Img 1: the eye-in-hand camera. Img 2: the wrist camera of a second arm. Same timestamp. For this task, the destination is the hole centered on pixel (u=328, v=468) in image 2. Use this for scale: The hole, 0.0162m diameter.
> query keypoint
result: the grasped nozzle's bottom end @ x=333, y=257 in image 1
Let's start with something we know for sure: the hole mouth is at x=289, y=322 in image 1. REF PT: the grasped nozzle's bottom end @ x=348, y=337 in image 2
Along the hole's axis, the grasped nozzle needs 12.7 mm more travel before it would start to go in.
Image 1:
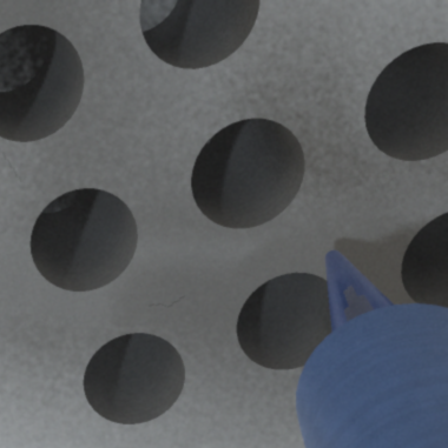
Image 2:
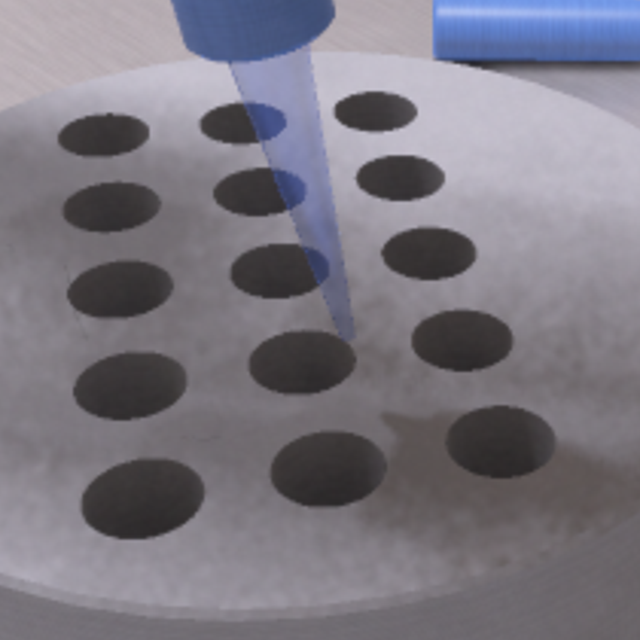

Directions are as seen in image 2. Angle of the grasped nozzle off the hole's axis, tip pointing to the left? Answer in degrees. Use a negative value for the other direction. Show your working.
Tip at x=348, y=337
50 mm back along its center line: x=258, y=20
If it were straight, that would be at x=336, y=23
The difference has a component of 77.5 px to the left
At about 8.11 px/mm, that's 77.5 / 8.11 = 9.6 mm
Its rear end leans asin(9.6 / 50) = 11° that way, so its tip points to the right
Answer: -11
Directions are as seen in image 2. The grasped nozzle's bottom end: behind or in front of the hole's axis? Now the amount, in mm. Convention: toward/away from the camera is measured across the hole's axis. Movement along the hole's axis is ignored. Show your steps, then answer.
Image 2: tip at x=348, y=337, hole at x=328, y=468
Image 1: tip at x=333, y=257, hole at x=289, y=322
Let g be the gap along the axis, d the offset away from image 2's camera, and s the offset to the right in image 2
s ≈ 3.5 mm
In image 2 it looks 18.6 mm out along the axis: 0.74 g + 0.67 d - 0.01 s = 18.6
In image 1 it looks -3.3 mm out along the axis: 0.46 g - 0.77 d + 0.43 s = -3.3
Solving: g = 12.7 mm, d = 13.8 mm
Answer: behind, 13.8 mm
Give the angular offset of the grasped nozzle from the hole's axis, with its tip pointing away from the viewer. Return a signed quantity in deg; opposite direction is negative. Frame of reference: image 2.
-4
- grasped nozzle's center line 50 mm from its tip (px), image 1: x=401, y=398
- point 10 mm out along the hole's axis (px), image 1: x=310, y=345
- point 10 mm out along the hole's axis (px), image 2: x=326, y=414
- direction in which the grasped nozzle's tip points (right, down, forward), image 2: [0.11, 0.83, 0.55]
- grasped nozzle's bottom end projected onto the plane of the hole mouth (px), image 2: x=350, y=404
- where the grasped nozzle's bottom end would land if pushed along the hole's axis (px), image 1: x=304, y=233
